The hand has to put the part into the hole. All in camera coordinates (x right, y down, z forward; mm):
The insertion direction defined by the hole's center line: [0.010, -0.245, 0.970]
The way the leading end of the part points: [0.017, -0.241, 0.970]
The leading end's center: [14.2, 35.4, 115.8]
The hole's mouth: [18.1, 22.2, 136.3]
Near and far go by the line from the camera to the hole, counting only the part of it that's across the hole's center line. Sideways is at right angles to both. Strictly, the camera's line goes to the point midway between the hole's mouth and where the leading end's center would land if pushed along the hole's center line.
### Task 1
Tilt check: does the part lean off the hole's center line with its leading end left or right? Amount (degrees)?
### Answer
0°
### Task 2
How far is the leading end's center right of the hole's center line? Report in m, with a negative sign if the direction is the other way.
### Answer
-0.005
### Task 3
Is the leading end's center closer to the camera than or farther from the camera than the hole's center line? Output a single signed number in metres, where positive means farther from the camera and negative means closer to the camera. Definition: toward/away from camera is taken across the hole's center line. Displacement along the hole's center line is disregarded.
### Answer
0.007
